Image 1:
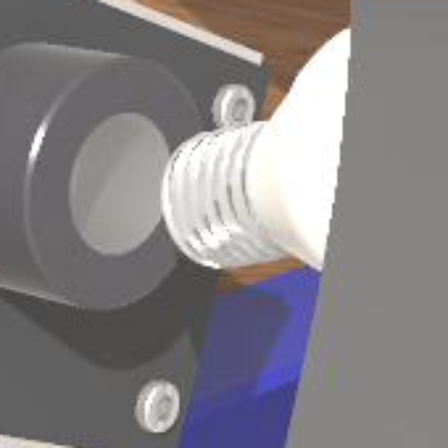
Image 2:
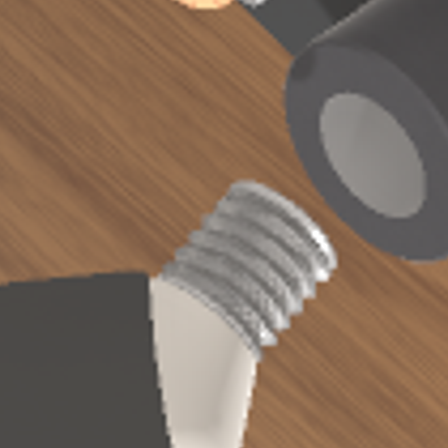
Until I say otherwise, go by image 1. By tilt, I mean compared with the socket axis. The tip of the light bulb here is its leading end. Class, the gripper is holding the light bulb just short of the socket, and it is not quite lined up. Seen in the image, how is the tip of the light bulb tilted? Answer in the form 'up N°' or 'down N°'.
down 14°

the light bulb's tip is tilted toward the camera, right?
no

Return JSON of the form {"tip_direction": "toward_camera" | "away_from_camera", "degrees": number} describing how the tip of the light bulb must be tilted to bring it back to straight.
{"tip_direction": "toward_camera", "degrees": 10}

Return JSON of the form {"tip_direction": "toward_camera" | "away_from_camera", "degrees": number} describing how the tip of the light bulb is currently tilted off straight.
{"tip_direction": "away_from_camera", "degrees": 10}
